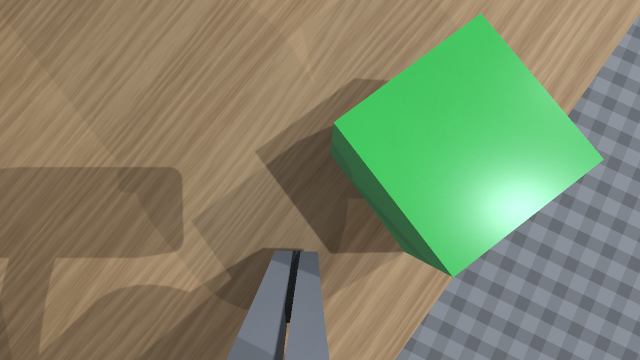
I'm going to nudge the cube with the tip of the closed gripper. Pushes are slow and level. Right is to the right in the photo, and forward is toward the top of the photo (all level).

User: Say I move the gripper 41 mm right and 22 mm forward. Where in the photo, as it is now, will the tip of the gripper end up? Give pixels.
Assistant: [399, 202]

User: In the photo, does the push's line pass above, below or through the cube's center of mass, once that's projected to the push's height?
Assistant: Below it

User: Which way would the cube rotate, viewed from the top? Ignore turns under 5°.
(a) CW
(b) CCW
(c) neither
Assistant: b

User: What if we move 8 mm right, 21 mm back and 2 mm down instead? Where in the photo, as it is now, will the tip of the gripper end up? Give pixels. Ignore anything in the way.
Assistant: [317, 311]

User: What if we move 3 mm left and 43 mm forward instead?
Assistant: [289, 150]
